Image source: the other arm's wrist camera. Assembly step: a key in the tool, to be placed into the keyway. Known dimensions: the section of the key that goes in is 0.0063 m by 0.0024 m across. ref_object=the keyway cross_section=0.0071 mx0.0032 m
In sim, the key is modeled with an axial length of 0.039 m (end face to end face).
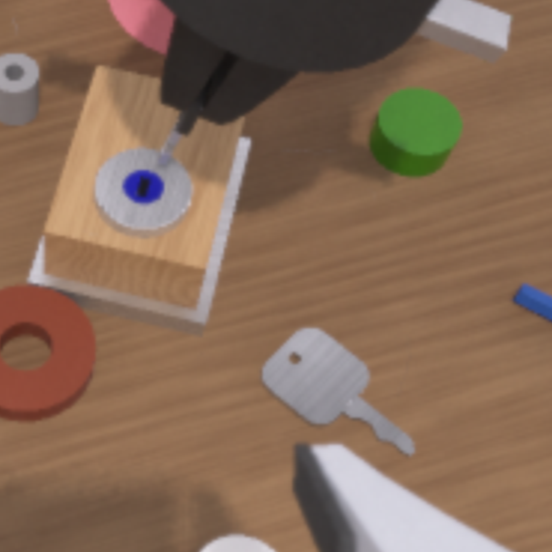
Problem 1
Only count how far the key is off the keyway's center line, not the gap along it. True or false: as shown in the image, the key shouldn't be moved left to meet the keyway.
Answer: False
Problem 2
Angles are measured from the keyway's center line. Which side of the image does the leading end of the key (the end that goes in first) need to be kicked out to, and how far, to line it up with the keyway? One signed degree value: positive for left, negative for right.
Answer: -11.7°
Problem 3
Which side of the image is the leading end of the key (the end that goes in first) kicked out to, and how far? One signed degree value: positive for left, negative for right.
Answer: 11.7°
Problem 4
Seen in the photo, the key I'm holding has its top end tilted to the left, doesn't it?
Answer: No
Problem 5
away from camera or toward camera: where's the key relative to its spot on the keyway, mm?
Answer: away from camera, 6.3 mm
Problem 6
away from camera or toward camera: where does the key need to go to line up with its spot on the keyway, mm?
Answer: toward camera, 6.3 mm
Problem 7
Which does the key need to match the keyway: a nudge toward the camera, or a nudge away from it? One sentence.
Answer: It needs a nudge toward the camera.
